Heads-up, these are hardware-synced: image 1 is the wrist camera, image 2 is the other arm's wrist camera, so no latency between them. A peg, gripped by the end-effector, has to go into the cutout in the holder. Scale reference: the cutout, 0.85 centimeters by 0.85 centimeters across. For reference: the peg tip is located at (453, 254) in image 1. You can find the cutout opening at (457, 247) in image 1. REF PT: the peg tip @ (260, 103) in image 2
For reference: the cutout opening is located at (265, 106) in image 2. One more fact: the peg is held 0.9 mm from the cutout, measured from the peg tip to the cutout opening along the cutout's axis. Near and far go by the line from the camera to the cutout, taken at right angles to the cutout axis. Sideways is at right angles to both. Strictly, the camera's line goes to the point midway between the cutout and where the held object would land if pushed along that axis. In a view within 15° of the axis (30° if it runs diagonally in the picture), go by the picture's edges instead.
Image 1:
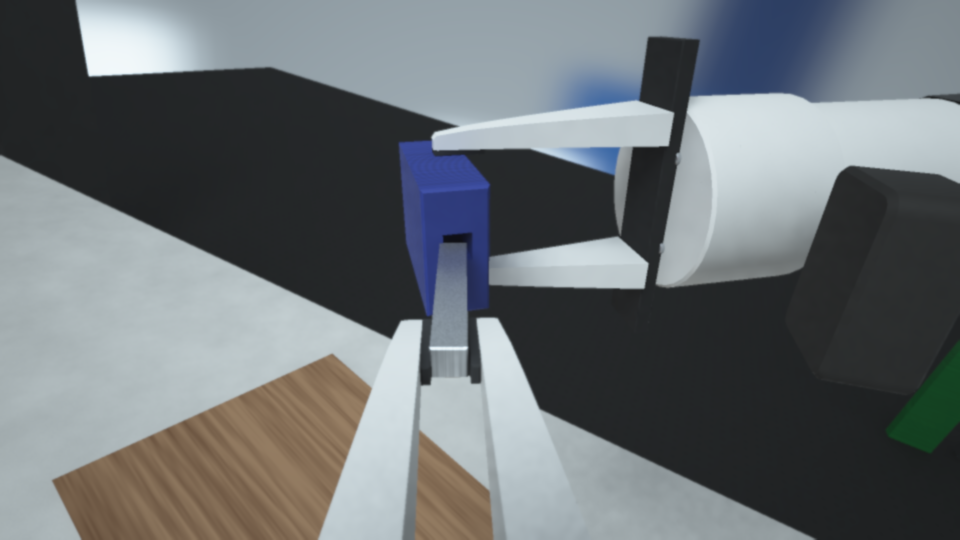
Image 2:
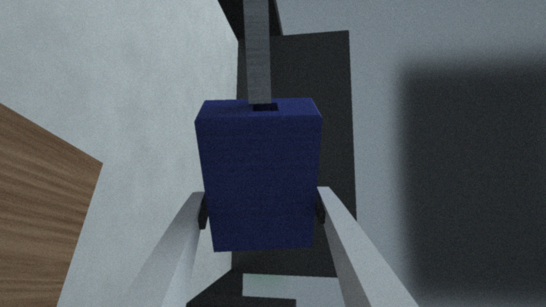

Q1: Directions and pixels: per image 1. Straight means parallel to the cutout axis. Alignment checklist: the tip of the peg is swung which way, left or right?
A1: right
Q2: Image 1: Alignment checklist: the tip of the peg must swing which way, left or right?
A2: left
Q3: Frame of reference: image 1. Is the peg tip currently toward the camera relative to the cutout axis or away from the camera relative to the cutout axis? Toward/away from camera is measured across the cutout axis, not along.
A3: away
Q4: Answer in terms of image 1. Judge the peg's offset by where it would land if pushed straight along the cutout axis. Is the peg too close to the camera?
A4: No.
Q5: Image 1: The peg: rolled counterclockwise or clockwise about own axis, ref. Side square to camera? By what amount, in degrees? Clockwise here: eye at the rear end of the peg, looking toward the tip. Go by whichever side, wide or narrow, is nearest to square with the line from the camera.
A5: counterclockwise, 3 deg
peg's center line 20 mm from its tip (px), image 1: (451, 289)
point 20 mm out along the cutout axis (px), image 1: (473, 279)
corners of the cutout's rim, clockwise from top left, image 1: (442, 235), (472, 232), (472, 259), (443, 262)
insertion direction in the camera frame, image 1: [-0.24, -0.44, 0.86]
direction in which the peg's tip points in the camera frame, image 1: [-0.03, -0.46, 0.88]
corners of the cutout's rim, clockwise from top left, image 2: (252, 103), (276, 102), (278, 110), (252, 111)
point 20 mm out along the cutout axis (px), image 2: (263, 44)
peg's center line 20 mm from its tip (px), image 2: (257, 40)
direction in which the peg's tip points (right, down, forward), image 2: [0.03, 0.96, 0.28]
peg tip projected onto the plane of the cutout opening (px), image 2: (260, 105)
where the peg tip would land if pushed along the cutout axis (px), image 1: (452, 253)
